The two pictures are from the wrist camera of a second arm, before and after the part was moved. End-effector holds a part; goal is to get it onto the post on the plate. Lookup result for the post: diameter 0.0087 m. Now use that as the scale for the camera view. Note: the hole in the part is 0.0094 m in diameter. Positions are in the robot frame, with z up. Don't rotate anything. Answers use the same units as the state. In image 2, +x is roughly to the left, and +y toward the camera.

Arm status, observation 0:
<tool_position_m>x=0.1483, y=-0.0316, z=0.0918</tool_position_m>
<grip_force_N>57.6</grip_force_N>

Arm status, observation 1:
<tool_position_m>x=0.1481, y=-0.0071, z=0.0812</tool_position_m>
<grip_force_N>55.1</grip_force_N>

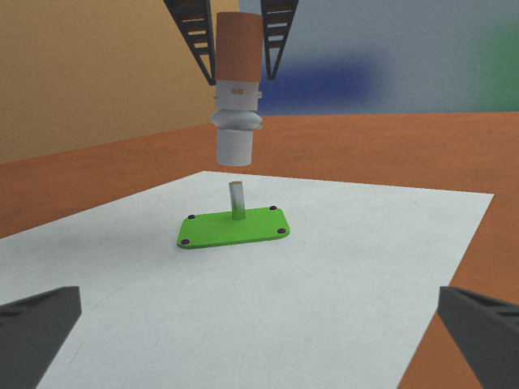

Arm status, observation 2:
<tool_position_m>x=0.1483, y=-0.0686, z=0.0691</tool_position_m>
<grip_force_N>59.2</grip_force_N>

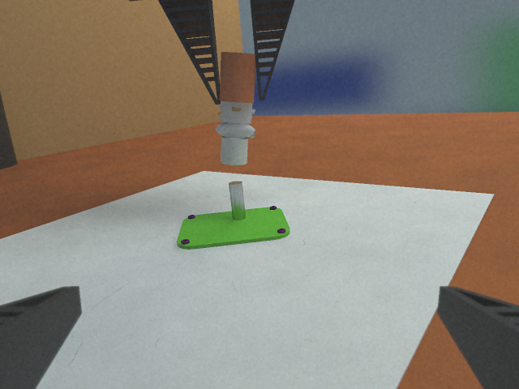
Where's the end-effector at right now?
x=0.1483, y=-0.0686, z=0.0691
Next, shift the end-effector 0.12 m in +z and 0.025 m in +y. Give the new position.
x=0.1483, y=-0.0436, z=0.1891
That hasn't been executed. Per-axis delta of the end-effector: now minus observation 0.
x=0.0000, y=-0.0370, z=-0.0227
